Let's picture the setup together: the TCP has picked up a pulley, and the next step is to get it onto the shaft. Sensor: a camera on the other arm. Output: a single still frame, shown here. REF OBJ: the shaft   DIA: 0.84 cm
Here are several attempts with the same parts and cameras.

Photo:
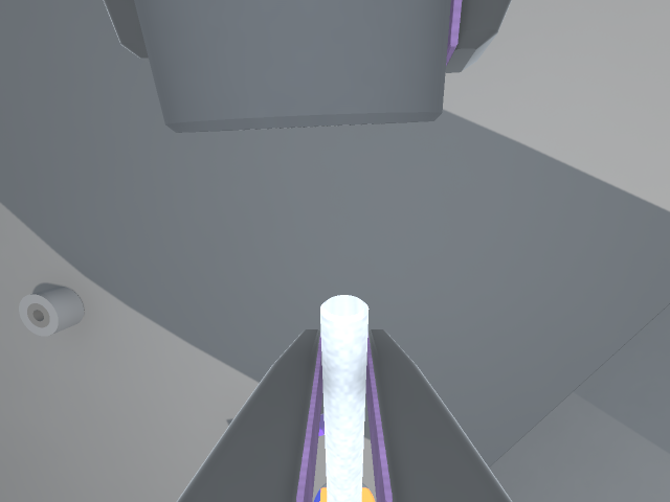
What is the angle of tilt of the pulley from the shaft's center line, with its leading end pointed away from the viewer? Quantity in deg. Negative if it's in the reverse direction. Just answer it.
0

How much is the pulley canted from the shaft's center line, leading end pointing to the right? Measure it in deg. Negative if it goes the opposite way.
2

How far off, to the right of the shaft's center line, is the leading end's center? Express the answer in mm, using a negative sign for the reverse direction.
-4.6

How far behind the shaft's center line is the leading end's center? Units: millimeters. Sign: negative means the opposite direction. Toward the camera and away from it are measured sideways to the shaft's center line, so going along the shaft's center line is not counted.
-2.6
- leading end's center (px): (309, 126)
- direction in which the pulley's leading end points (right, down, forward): [0.04, 0.91, 0.40]

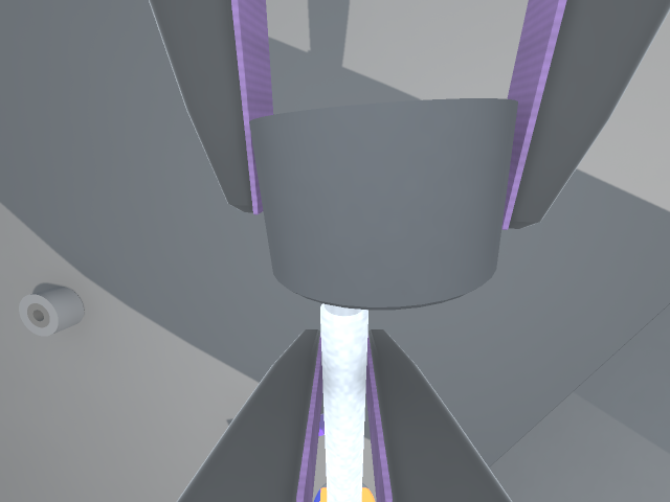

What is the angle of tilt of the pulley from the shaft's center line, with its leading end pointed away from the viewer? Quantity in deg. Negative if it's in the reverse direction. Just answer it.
-2

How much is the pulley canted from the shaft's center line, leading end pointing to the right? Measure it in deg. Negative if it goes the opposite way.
4

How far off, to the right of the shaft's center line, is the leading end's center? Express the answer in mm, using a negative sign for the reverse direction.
5.5

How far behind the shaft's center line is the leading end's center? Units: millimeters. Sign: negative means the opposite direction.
-1.8
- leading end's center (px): (379, 258)
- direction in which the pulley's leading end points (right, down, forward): [0.06, 0.93, 0.37]

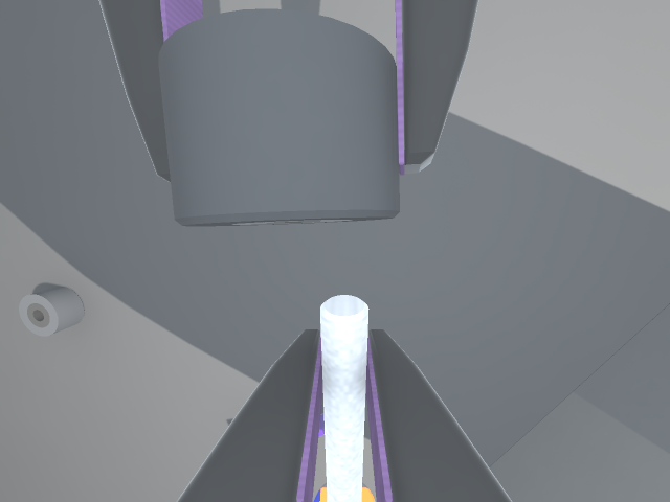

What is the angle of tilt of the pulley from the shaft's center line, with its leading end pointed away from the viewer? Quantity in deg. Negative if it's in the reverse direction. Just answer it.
-18

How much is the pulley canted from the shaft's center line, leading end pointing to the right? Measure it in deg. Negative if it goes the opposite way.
1

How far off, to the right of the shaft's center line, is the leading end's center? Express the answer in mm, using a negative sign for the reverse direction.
-7.7

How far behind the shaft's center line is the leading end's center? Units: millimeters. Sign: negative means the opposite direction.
1.0
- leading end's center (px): (293, 222)
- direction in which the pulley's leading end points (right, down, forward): [0.04, 0.99, 0.11]

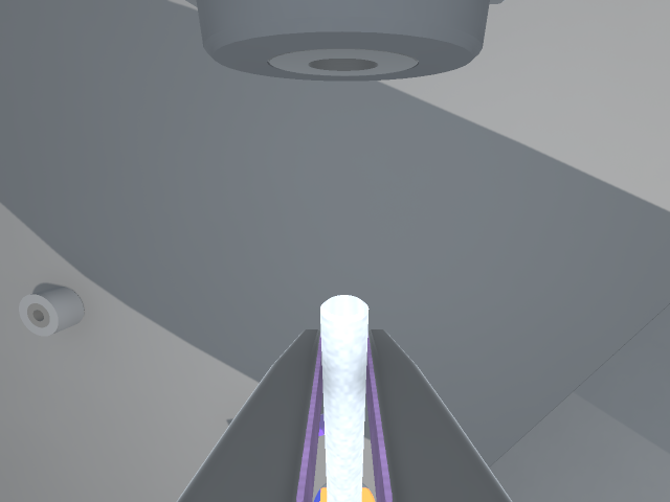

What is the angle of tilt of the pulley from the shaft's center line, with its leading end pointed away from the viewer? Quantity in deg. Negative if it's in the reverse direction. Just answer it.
0

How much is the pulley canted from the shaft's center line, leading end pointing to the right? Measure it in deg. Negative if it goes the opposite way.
0

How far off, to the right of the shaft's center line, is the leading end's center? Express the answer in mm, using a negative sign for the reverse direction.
-0.2

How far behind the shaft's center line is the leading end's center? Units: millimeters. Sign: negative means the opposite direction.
0.0
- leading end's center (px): (343, 65)
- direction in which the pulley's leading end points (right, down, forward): [0.00, 0.91, 0.40]

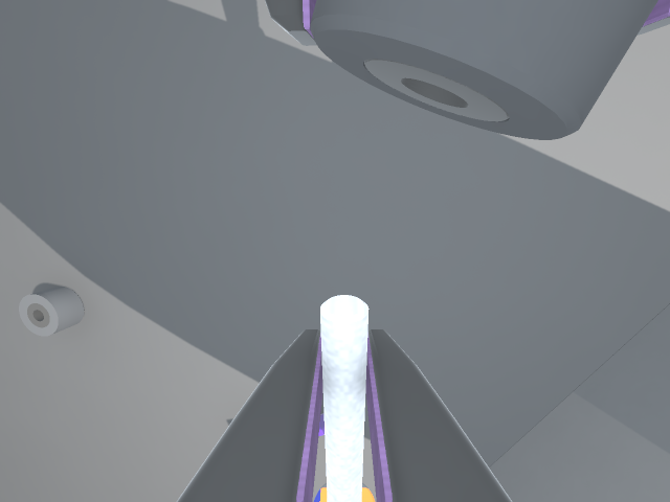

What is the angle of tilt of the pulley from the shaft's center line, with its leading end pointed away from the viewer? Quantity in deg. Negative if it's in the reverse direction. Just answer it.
-3

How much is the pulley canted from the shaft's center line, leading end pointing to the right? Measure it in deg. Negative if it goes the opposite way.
-20

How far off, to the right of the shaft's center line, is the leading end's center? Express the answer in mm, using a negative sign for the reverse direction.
11.2

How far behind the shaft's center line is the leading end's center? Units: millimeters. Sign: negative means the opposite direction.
-1.2
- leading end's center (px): (434, 93)
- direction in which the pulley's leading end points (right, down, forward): [-0.35, 0.86, 0.37]

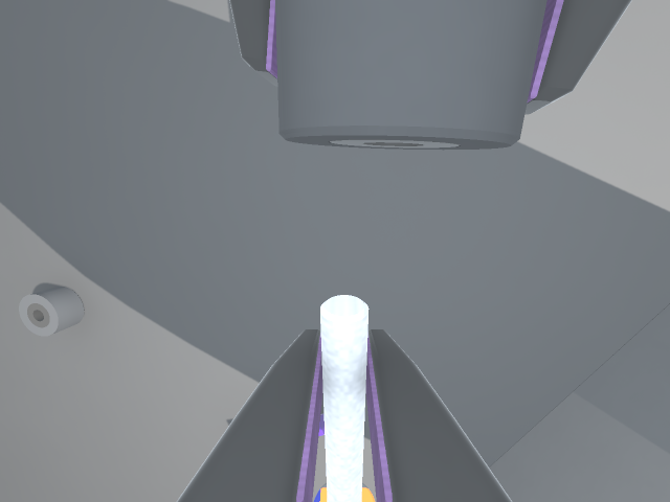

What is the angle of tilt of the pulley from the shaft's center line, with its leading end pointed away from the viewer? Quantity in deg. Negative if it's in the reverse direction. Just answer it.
-6

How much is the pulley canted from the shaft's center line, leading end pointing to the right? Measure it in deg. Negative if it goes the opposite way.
-1

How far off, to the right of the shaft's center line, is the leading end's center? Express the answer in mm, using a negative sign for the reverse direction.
6.8

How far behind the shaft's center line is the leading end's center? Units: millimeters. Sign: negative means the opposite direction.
2.6
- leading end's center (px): (393, 144)
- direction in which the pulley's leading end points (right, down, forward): [-0.03, 0.95, 0.31]

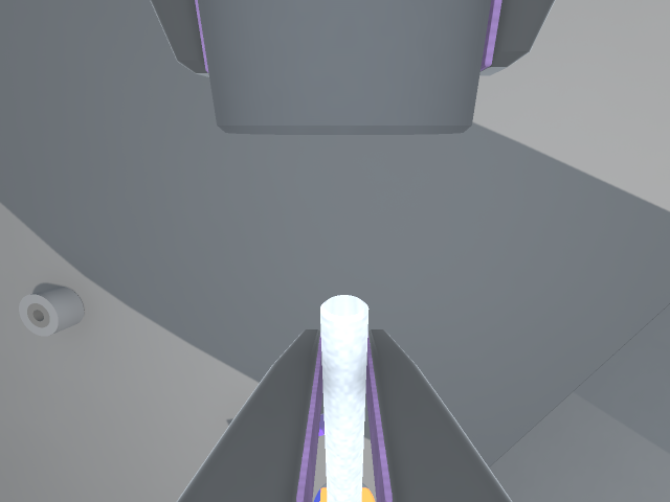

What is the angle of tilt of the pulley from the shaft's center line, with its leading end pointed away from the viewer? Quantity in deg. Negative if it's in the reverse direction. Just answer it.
0

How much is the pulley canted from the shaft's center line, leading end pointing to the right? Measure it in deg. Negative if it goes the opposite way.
0

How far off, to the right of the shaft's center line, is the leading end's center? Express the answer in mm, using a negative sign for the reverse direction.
0.0

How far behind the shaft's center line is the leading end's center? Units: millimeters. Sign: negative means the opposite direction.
0.0
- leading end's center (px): (344, 131)
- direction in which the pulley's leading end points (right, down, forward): [0.00, 0.91, 0.41]

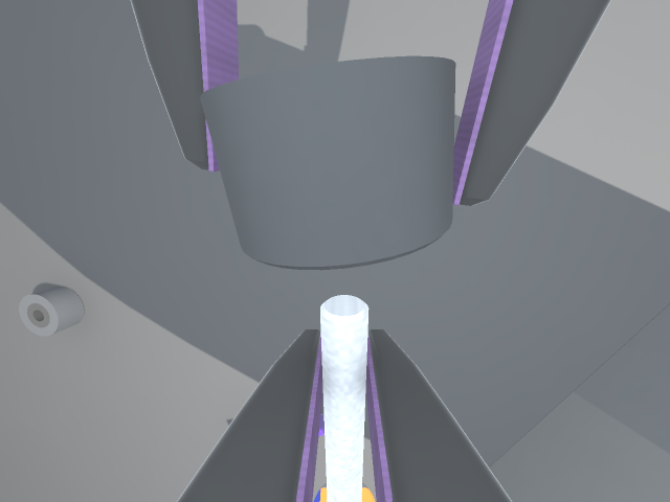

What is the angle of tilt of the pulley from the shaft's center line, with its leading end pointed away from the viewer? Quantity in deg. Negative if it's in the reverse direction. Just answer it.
0

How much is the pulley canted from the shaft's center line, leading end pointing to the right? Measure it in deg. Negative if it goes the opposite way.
7

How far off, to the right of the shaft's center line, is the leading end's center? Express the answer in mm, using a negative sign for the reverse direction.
0.1

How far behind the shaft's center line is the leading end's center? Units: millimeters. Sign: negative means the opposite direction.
1.6
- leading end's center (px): (345, 228)
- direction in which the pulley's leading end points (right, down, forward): [0.12, 0.91, 0.40]
